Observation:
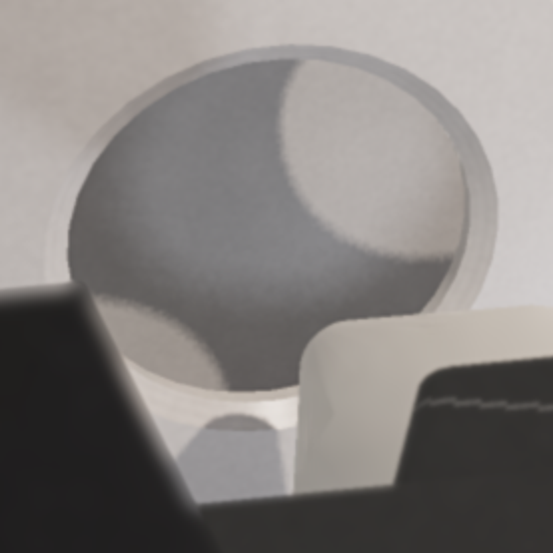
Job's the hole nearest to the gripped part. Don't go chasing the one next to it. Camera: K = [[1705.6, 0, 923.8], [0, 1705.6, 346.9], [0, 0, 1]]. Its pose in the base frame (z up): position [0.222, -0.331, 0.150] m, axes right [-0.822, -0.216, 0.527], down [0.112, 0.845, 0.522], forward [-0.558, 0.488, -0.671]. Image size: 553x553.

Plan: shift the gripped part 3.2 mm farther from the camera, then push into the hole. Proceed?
No. That move goes the wrong way. Swing the gripped part's back end 10 deg left and 6 deg farther from the camera, pivoting on its tip. Shift the gripped part 3.2 mm closer to the camera. Then push it straight in.
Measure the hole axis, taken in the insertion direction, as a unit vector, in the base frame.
[0.00, 0.00, -1.00]
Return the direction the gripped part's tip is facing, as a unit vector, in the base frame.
[0.10, 0.17, -0.98]
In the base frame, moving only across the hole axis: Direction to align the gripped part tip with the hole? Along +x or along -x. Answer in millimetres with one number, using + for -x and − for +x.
-1.0
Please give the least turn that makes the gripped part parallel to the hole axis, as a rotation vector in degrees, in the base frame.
[-10, 6, 0]
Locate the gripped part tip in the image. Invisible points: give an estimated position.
x=344, y=362
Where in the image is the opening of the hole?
x=286, y=248
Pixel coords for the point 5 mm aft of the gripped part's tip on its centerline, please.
x=373, y=389
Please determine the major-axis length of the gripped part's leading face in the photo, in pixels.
93
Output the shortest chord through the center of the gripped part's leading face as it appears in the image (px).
78
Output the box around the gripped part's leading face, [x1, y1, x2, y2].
[300, 320, 387, 404]
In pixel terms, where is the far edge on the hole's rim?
x=363, y=384
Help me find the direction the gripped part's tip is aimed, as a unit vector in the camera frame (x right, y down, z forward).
[-0.64, -0.36, 0.68]
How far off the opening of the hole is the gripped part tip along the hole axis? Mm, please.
11.7 mm
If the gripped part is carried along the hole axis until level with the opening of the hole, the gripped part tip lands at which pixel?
x=299, y=282
